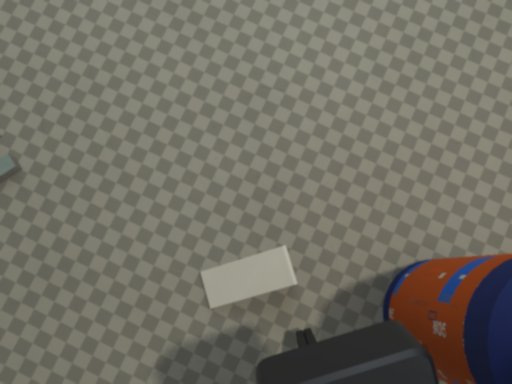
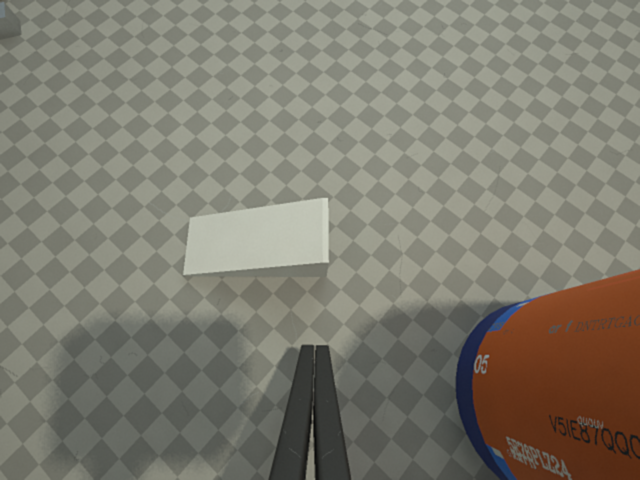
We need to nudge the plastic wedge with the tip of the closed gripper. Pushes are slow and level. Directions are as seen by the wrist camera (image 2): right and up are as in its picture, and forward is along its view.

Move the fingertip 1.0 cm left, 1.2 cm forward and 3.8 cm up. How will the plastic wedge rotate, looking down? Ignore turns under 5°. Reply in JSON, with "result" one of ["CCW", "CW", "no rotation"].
{"result": "CCW"}
